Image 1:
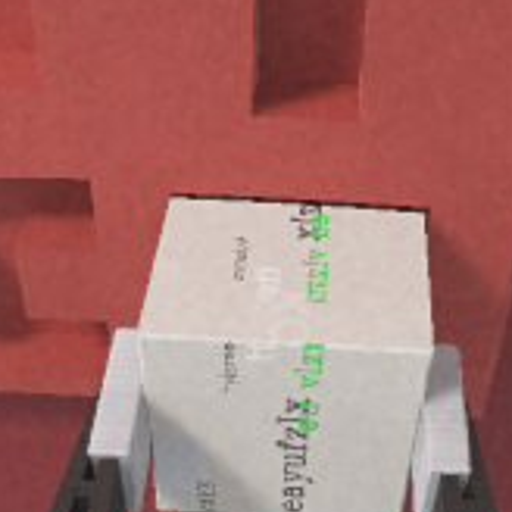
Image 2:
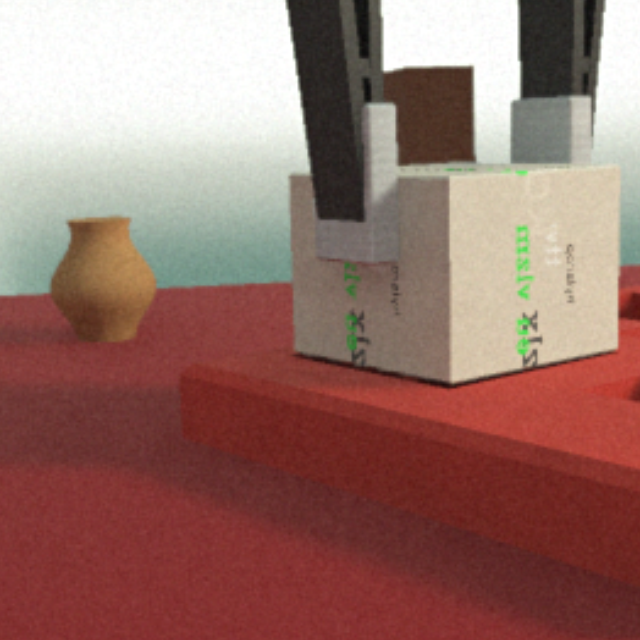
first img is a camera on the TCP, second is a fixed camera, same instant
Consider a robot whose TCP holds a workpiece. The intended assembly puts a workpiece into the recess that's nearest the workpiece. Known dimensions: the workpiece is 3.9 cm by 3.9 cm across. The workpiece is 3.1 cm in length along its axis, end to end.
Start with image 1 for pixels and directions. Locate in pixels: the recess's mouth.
[295, 297]
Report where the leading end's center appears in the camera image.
[292, 297]
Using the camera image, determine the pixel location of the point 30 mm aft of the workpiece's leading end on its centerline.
[281, 434]
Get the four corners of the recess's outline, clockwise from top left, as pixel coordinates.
[170, 193], [430, 208], [401, 386], [181, 374]
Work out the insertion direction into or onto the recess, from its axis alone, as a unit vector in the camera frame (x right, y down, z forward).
[0.00, -0.76, 0.65]
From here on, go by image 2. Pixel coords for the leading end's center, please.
[453, 351]
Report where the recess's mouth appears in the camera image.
[451, 353]
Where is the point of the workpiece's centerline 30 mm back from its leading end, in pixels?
[452, 175]
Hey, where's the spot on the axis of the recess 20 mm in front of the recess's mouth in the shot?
[449, 237]
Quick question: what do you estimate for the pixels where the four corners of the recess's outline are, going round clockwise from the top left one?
[288, 355], [453, 326], [620, 351], [448, 389]
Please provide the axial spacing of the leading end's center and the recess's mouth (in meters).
0.0003 m
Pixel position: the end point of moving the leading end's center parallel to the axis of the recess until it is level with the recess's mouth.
[453, 353]
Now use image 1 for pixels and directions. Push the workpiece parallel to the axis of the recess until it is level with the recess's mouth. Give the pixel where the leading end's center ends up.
[292, 296]
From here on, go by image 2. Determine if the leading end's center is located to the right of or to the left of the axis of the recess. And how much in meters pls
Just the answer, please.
Right, 0.0004 m
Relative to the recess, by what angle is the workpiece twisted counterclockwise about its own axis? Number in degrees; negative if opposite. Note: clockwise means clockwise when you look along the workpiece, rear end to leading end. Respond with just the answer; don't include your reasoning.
0.0
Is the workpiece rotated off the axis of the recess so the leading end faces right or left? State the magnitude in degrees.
Left, 0.3 degrees
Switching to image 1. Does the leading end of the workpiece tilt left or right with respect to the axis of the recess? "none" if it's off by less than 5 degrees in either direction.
none
